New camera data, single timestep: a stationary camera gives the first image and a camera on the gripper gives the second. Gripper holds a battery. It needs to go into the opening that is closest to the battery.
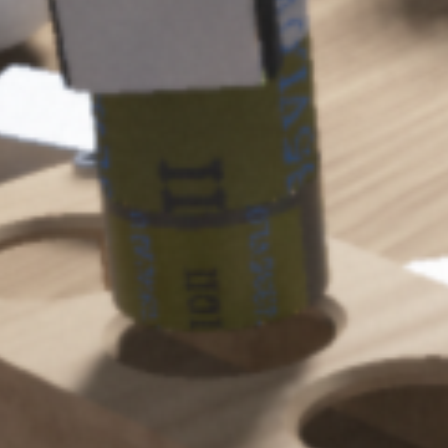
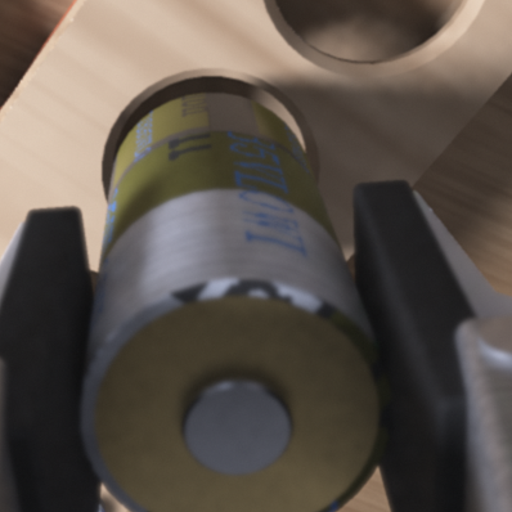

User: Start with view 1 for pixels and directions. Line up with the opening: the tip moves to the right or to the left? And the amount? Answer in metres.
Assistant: 0.0000 m
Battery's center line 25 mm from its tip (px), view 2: (220, 277)
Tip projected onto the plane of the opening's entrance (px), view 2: (209, 173)
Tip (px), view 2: (210, 187)
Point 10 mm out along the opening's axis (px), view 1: (217, 249)
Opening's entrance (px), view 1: (224, 327)
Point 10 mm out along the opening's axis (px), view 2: (213, 203)
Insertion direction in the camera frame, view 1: [0.06, 0.89, 0.46]
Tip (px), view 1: (221, 289)
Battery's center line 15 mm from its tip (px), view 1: (209, 170)
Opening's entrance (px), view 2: (210, 173)
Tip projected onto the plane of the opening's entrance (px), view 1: (224, 327)
